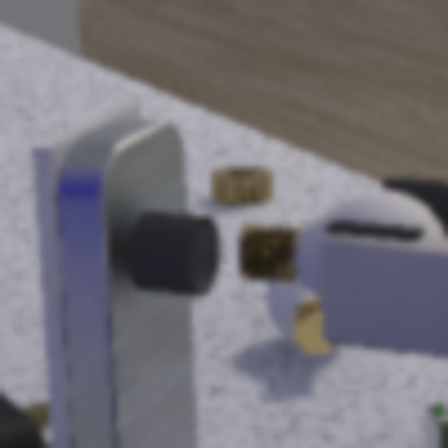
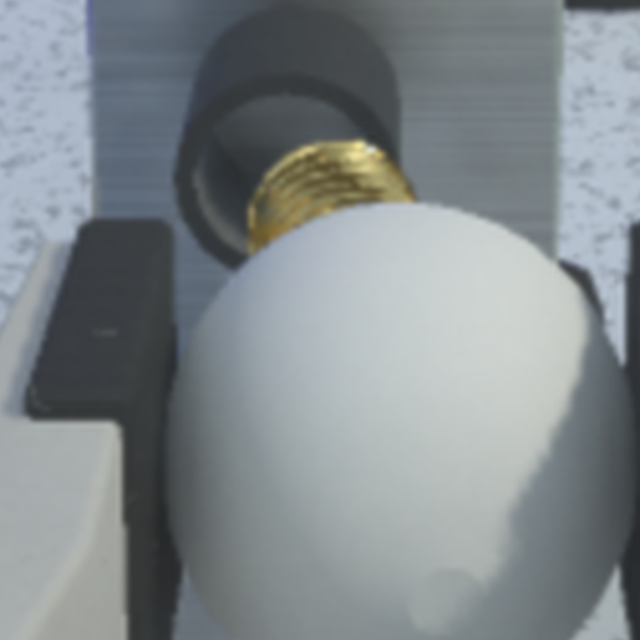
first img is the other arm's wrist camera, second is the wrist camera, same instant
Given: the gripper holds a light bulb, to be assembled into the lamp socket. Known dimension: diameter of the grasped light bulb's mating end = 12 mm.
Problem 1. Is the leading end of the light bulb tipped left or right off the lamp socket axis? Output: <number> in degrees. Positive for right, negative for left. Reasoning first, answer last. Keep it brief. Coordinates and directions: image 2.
Leading end at (331, 217)
30 mm back along its center line: (409, 478)
If it were straight, that would be at (314, 482)
The difference has a component of 94.6 px right
At about 18.63 px/mm, that's 94.6 / 18.63 = 5.1 mm
Its tail end leans asin(5.1 / 30) = 10° that way, so its leading end points left
=> -10
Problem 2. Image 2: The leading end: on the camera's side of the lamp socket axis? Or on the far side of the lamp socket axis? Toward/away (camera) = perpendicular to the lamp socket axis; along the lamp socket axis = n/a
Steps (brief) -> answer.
Image 2: leading end at (331, 217), lamp socket at (287, 180)
Image 1: leading end at (243, 252), lamp socket at (204, 256)
Let g be the gap along the axis, d the offset away from image 2's camera, and s the offset to the right in image 2
s ≈ 3.3 mm
In image 2 it looks 2.1 mm out along the axis: 0.44 g + 0.9 d - 0.02 s = 2.1
In image 1 it looks 7.5 mm out along the axis: 0.91 g + 0.1 d + 0.4 s = 7.5
Solving: g = 6.9 mm, d = -1.0 mm
=> Camera's side
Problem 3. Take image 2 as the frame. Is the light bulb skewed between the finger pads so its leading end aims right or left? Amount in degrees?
10 deg left
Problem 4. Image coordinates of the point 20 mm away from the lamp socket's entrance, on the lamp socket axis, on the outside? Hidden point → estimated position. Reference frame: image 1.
(299, 266)
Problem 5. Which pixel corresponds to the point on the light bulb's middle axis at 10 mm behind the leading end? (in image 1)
(293, 254)
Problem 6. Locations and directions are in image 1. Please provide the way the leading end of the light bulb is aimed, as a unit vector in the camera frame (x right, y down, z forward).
[-0.98, -0.04, 0.21]
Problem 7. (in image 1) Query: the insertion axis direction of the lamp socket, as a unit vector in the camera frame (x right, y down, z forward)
[-0.93, -0.08, 0.37]
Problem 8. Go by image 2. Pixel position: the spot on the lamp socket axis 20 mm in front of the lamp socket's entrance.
(270, 327)
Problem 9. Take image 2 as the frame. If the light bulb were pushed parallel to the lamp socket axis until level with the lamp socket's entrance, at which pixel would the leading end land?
(334, 172)
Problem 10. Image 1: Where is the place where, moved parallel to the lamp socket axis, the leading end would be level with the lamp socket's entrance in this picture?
(211, 248)
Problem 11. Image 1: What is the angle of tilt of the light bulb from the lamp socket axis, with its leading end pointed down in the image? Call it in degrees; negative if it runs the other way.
+3
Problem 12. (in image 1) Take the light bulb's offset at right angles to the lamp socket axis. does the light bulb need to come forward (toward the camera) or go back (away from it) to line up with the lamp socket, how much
forward, 3.0 mm
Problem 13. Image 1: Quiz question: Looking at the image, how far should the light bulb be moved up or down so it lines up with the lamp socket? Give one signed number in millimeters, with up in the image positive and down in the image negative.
-1.7 mm
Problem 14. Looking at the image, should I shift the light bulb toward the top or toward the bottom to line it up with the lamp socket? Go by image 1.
Shift it toward the bottom of the image.
